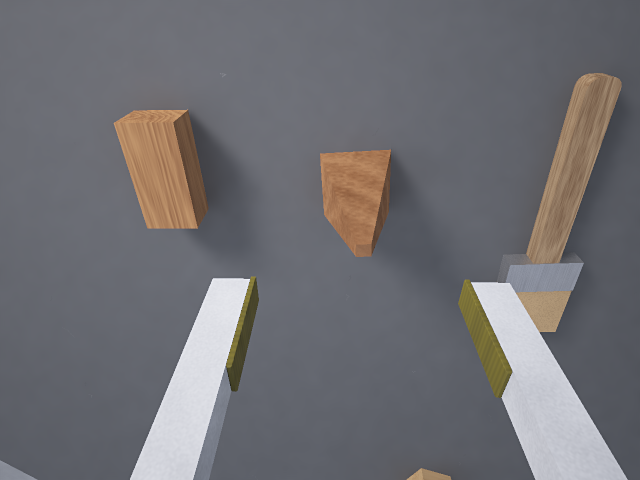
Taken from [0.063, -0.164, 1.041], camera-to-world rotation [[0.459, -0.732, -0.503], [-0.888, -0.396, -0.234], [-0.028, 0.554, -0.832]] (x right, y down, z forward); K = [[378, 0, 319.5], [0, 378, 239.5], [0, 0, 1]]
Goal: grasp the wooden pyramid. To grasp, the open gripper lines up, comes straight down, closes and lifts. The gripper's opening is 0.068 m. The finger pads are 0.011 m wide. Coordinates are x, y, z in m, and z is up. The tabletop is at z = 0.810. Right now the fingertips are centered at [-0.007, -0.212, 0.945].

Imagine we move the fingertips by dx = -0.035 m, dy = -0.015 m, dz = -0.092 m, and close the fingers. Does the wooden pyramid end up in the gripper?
Yes

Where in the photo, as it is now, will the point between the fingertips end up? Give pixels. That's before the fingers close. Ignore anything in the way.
[341, 235]

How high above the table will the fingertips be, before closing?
0.043 m

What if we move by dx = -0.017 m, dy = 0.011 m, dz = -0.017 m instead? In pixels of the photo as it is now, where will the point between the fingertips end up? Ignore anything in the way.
[308, 279]

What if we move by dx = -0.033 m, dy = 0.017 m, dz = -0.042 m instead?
[284, 263]

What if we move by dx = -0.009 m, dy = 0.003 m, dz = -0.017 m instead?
[336, 273]

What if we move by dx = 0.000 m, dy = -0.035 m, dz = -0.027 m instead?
[426, 276]
